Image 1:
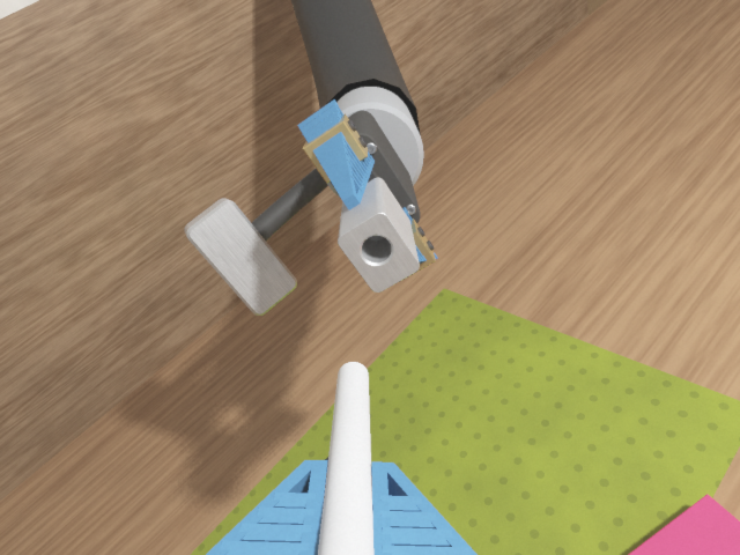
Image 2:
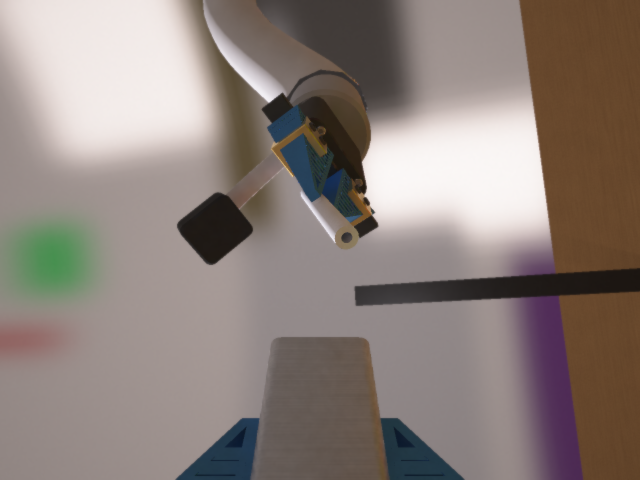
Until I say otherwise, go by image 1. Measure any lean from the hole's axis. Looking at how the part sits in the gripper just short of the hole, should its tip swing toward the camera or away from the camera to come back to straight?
Its tip should swing 13.9° toward the camera.

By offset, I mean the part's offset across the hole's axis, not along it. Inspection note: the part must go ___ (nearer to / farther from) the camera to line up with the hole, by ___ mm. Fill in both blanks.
Nearer to, 17 mm

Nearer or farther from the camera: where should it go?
nearer

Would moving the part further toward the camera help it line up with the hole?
Yes

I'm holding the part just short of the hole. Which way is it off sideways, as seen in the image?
Left.
